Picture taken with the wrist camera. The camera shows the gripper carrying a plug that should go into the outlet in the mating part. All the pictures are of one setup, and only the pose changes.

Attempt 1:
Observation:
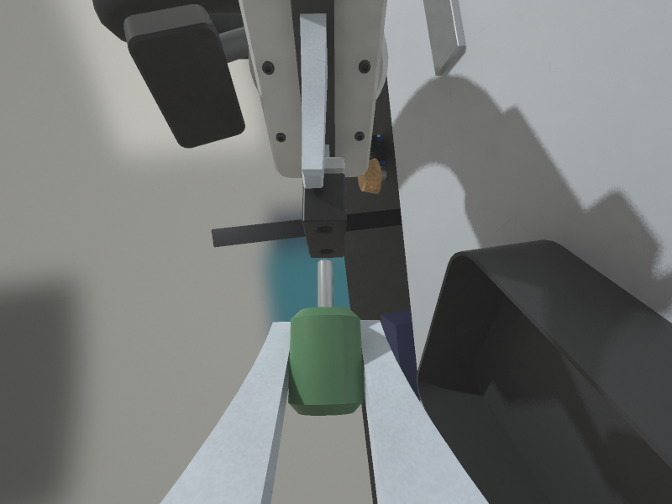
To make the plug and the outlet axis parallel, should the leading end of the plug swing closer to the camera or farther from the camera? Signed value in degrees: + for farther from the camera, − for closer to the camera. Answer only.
0
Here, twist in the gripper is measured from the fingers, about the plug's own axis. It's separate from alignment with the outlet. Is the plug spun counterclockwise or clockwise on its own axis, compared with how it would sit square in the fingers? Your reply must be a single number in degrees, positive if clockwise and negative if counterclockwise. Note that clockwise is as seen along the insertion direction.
0
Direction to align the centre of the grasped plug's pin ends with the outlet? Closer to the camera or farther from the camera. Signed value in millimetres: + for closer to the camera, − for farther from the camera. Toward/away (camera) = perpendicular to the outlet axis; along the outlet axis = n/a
0.0
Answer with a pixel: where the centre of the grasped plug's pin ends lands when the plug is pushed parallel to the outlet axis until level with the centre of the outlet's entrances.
(325, 242)

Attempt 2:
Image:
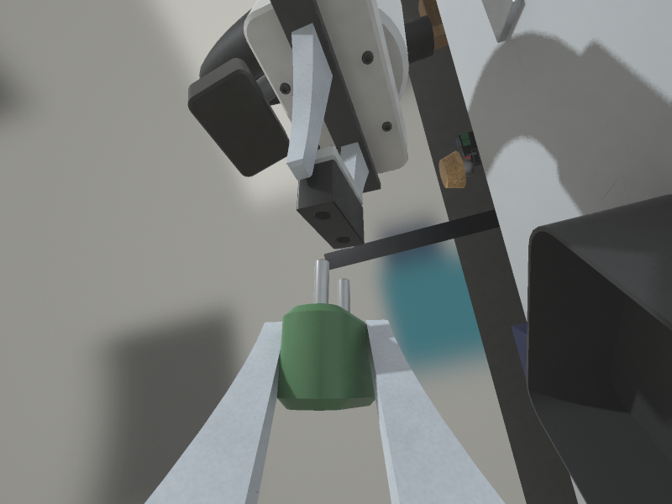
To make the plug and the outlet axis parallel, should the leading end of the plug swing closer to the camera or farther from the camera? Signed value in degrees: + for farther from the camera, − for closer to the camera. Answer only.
0
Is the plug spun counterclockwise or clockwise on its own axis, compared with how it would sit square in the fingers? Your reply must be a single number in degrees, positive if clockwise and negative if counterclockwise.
-22
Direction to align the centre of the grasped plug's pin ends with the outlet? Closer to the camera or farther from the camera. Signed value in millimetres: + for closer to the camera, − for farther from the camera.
0.2
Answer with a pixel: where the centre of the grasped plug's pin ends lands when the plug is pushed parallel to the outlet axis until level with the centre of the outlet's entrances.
(334, 229)
